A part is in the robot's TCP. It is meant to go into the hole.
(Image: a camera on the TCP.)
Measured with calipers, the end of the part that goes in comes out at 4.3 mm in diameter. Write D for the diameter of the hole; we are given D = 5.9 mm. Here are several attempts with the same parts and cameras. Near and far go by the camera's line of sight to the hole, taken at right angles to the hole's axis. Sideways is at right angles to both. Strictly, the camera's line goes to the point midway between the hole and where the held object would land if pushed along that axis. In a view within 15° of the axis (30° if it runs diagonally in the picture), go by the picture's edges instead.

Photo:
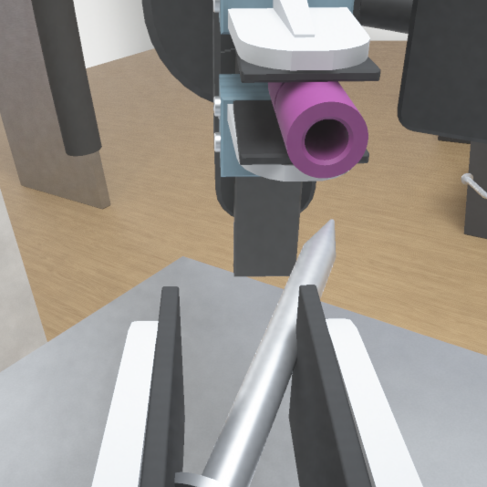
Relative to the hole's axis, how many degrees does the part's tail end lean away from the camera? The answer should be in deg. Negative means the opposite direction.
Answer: 1
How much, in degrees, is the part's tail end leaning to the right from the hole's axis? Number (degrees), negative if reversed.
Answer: -27
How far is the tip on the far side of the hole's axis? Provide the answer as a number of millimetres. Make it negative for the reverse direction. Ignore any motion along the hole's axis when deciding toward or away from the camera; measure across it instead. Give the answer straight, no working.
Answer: 8.6

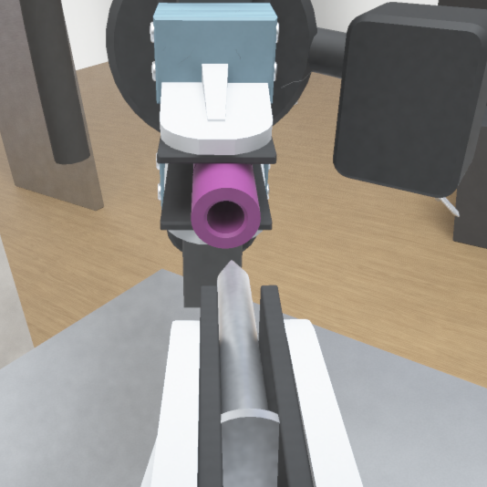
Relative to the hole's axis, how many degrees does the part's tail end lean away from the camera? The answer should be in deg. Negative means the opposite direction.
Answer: -10
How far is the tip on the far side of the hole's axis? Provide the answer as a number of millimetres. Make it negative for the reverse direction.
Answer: 2.4

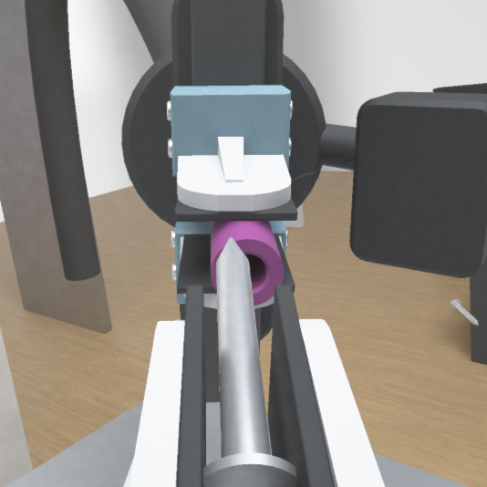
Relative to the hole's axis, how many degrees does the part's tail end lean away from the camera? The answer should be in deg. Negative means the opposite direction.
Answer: 12
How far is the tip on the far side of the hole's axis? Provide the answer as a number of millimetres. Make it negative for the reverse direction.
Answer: -6.3

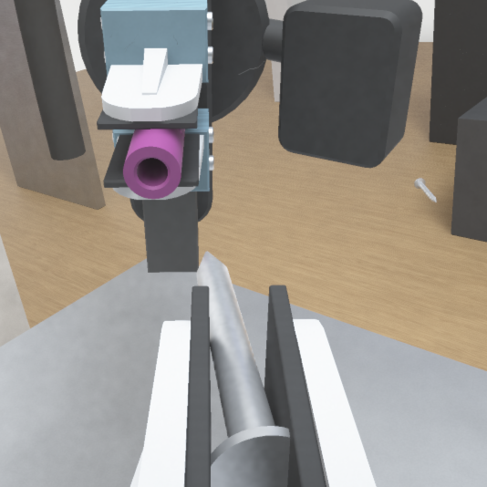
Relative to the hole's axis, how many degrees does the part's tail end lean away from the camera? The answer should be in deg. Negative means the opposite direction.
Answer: -7
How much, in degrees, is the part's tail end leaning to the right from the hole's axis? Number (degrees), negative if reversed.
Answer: 6
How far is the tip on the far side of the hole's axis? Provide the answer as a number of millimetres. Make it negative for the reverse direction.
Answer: -2.1

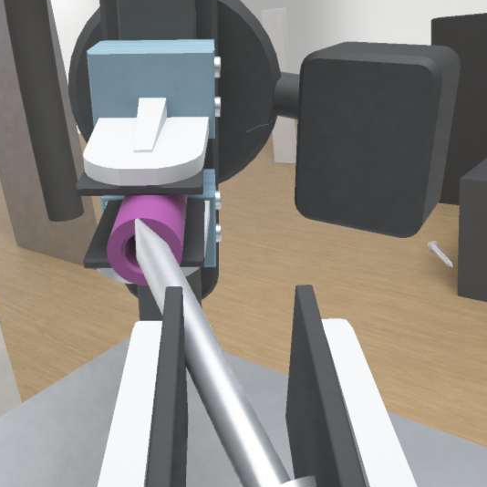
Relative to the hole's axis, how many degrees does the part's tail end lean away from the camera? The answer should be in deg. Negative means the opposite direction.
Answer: 13
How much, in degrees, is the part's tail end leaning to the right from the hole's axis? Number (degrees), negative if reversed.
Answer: 27
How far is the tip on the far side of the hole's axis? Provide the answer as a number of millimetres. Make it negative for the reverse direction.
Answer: -6.3
